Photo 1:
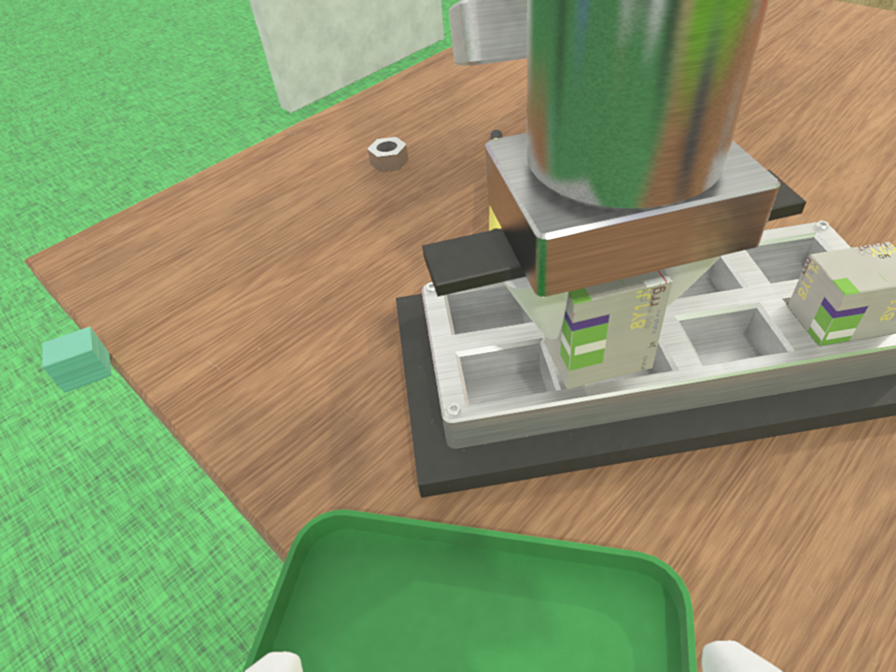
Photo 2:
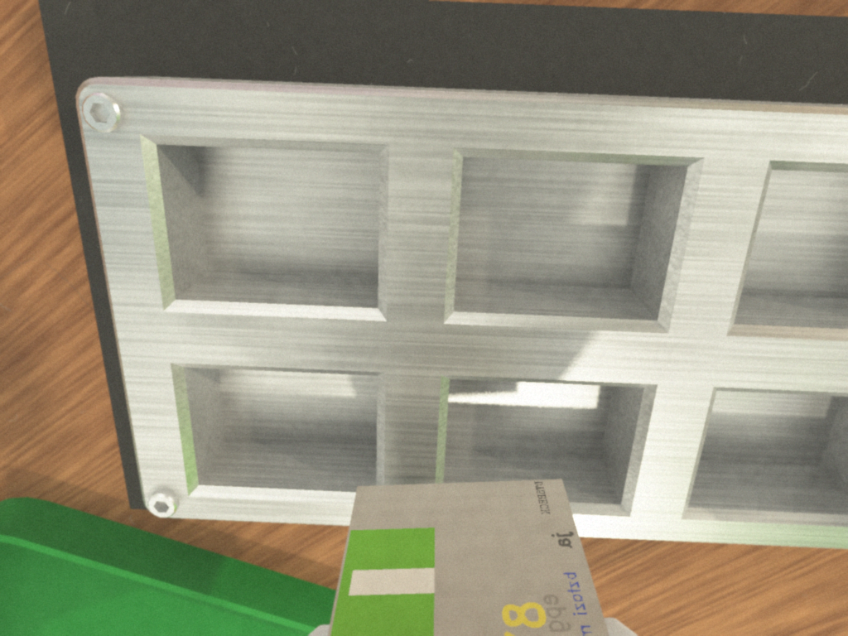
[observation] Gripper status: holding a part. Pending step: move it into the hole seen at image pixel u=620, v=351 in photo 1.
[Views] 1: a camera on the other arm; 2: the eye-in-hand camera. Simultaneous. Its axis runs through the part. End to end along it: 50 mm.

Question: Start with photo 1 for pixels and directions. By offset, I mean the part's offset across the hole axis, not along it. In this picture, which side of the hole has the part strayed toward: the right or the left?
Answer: It has strayed toward the left.

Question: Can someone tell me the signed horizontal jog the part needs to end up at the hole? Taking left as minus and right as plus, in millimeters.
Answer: +9.8 mm

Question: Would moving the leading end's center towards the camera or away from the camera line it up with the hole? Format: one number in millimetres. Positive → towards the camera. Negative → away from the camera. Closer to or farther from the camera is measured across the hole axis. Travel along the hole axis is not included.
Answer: -17.6

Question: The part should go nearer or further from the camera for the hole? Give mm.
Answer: Further, 17.6 mm.

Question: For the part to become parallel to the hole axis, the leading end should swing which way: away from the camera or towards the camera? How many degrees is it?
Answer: 0°

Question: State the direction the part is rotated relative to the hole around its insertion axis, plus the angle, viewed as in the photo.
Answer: counterclockwise, 6°

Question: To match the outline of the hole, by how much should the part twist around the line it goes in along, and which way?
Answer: Clockwise, 6°.
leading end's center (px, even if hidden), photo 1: [596, 355]
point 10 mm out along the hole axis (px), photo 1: [622, 336]
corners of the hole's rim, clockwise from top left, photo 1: [570, 335], [650, 322], [673, 368], [588, 382]
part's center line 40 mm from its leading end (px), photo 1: [605, 287]
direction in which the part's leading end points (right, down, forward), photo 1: [0.08, 0.68, 0.72]
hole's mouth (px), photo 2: [540, 449]
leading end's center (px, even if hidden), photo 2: [461, 539]
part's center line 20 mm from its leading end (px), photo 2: [465, 627]
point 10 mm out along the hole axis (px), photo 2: [548, 479]
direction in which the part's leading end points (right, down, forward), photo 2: [0.02, -0.38, 0.93]
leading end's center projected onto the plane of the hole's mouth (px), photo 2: [459, 492]
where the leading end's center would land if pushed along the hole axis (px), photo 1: [594, 376]
